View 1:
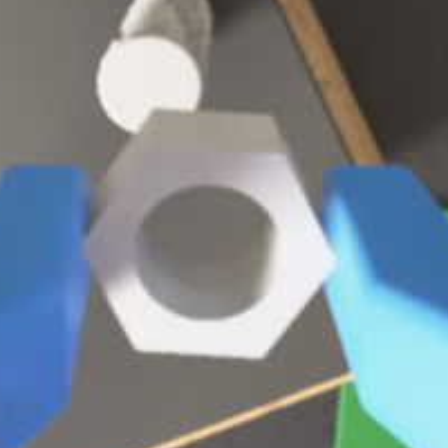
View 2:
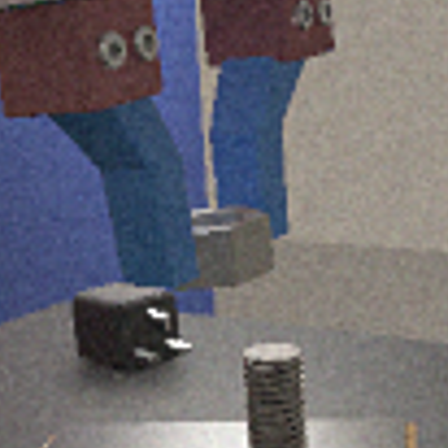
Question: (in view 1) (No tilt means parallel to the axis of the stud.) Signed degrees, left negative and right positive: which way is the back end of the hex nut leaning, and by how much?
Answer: +4°

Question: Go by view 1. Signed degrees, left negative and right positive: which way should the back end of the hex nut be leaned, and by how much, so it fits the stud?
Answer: -4°

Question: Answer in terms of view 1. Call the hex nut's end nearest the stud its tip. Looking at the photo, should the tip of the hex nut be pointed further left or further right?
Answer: It should be pointed further right.

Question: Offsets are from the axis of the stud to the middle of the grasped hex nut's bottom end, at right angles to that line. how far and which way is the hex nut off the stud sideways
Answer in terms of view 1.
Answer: 7.9 mm right

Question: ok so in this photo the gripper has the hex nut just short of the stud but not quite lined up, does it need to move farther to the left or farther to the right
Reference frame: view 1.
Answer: farther to the left

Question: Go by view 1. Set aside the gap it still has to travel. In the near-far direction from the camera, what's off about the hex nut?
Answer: It's too far from the camera.

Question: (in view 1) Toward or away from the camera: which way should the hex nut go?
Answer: Toward the camera
